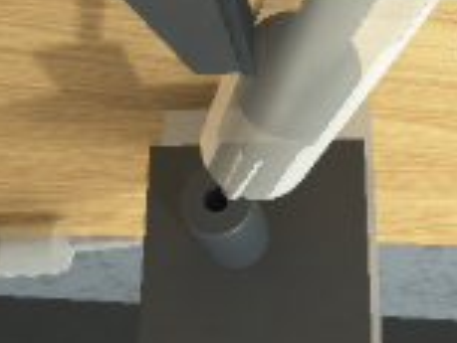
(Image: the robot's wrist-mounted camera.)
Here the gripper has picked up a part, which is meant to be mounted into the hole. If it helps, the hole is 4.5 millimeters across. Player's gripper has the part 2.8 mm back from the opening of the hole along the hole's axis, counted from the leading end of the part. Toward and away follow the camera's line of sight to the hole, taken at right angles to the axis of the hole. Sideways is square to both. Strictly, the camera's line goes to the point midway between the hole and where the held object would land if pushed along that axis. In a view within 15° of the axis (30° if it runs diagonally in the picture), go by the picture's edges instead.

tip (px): [231, 190]
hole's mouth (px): [216, 199]
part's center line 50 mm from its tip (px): [292, 82]
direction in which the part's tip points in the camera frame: [-0.28, 0.42, 0.86]
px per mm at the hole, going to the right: 5.9
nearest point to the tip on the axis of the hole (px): [213, 194]
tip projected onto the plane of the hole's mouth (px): [233, 195]
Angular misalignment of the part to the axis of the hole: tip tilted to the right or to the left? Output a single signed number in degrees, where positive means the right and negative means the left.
-15
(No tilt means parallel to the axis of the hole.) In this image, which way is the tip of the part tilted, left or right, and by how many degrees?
Left, 15 degrees
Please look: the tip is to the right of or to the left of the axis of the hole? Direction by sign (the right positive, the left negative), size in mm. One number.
3.0
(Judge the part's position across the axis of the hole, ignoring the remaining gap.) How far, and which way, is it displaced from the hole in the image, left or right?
3.0 mm right
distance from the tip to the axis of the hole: 3.1 mm
